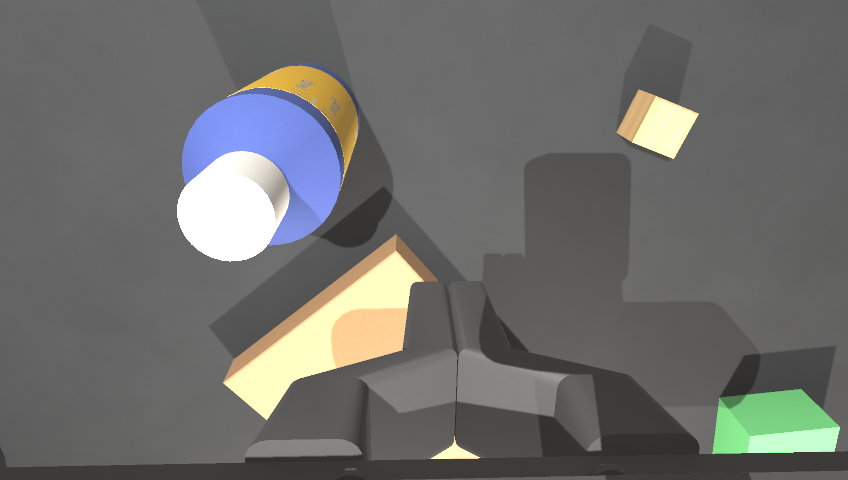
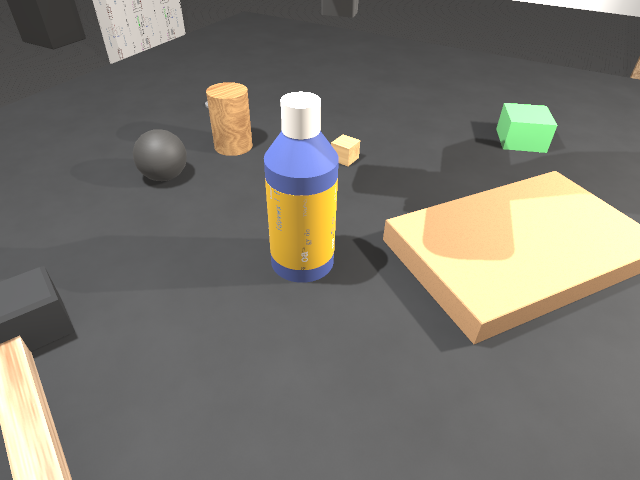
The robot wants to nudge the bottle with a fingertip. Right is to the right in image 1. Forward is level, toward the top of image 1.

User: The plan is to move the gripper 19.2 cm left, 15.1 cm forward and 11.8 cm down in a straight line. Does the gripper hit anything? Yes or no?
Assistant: No
